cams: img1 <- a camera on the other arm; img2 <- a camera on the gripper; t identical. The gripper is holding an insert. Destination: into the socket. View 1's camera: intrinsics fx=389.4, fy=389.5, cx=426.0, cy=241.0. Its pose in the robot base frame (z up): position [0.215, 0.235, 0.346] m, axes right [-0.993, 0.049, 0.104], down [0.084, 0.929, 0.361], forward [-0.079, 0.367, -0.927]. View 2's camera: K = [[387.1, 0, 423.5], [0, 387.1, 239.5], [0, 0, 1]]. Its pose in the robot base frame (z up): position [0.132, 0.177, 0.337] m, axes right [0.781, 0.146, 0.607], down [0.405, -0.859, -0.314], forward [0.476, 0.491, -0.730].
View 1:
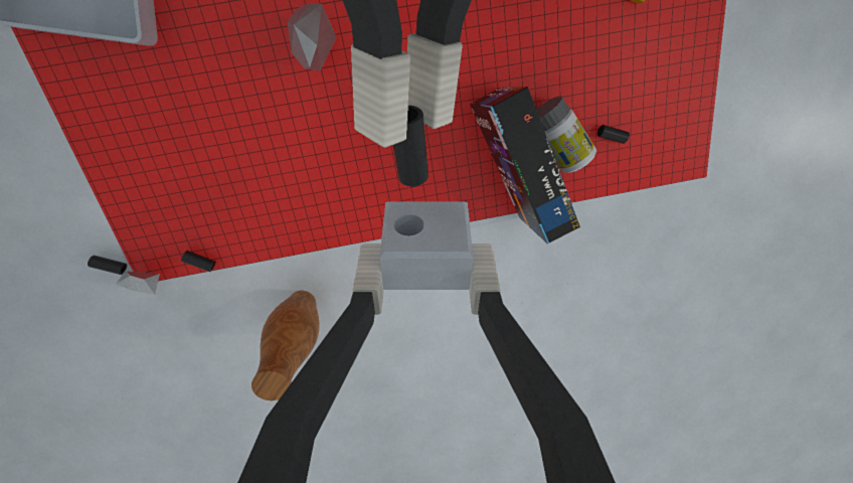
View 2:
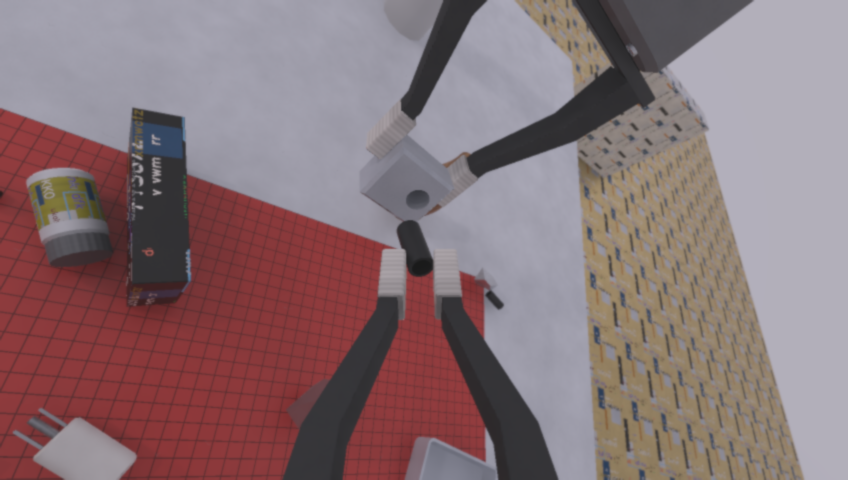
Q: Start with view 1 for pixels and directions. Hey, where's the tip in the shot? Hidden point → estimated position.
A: [413, 175]

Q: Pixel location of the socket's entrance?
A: [409, 224]

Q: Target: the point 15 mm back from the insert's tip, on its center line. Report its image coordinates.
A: [408, 141]

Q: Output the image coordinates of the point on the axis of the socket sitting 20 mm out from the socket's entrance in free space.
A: [407, 182]

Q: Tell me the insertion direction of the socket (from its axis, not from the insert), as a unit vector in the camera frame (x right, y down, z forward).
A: [0.00, 0.69, 0.73]

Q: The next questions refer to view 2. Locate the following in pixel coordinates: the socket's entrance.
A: [417, 199]

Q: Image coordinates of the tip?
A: [408, 229]

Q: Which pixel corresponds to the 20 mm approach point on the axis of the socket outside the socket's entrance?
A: [423, 226]

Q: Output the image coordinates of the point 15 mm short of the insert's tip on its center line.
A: [415, 251]

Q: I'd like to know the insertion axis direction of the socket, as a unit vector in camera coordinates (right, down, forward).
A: [-0.13, -0.64, 0.75]

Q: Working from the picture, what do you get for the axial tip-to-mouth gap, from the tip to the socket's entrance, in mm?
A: 17.5

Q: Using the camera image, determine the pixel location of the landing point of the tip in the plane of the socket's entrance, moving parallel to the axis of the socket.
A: [404, 207]

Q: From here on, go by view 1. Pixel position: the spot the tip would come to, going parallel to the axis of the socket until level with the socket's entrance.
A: [414, 212]

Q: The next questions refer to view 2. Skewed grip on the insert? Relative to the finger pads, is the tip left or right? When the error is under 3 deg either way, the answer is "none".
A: Left

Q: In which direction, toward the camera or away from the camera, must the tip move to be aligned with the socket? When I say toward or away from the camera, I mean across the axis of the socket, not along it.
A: Toward

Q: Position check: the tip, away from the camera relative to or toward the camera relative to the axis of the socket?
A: Away

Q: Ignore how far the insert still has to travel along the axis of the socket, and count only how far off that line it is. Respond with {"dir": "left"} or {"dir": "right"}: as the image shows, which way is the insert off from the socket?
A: {"dir": "left"}

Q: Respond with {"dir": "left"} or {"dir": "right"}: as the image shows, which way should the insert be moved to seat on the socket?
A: {"dir": "right"}

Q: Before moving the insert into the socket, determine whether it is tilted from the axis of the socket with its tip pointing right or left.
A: Left

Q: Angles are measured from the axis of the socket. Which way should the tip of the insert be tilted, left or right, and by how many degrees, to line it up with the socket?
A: Right, 7 degrees

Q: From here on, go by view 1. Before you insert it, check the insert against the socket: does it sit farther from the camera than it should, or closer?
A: Farther
